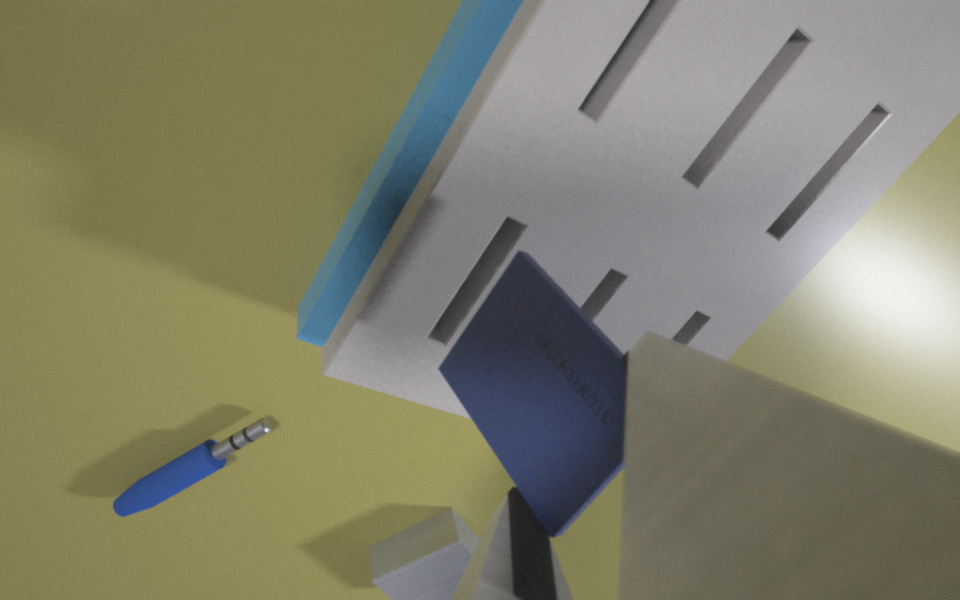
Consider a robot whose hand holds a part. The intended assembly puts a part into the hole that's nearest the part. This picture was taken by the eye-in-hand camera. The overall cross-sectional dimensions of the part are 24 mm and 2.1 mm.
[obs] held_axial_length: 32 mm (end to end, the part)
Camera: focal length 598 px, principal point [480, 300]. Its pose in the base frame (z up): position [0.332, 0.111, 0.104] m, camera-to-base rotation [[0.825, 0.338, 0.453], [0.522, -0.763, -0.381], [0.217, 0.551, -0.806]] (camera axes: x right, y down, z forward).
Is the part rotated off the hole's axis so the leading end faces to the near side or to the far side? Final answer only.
Near side

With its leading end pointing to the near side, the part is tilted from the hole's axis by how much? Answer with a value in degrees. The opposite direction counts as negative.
+16.4

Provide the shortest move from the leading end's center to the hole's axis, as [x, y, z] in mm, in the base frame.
[0.0, 0.9, 0.0]

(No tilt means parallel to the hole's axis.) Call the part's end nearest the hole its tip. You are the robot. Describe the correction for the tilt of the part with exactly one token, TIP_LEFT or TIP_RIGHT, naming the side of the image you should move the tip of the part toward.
TIP_RIGHT

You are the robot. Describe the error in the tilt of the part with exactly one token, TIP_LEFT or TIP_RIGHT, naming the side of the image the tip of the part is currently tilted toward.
TIP_LEFT

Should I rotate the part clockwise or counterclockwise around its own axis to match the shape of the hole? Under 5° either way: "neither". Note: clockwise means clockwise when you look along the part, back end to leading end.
neither
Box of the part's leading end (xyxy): [437, 249, 526, 368]
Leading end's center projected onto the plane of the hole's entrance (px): [471, 288]

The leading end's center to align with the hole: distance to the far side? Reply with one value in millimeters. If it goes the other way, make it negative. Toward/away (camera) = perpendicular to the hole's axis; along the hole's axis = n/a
-1
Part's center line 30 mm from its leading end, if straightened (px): [536, 460]

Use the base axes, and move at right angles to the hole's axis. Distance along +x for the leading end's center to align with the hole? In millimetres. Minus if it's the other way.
0

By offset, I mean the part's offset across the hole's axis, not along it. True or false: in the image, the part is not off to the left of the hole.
False

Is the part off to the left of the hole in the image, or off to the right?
It's off to the left.

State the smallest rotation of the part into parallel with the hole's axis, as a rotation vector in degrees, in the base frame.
[0, -21, 0]
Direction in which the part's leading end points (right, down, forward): [-0.51, -0.63, 0.59]
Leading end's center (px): [480, 312]
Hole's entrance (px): [474, 284]
